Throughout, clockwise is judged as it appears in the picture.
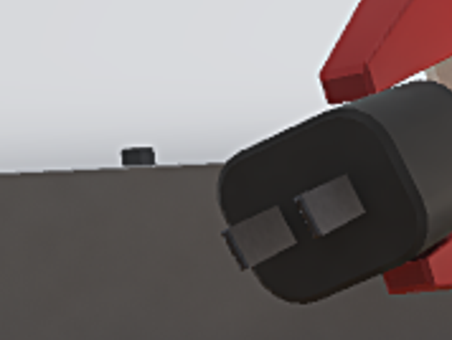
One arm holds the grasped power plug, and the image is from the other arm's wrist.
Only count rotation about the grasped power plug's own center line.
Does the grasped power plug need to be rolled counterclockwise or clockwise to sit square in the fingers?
Clockwise
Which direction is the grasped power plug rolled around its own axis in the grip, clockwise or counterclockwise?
Counterclockwise
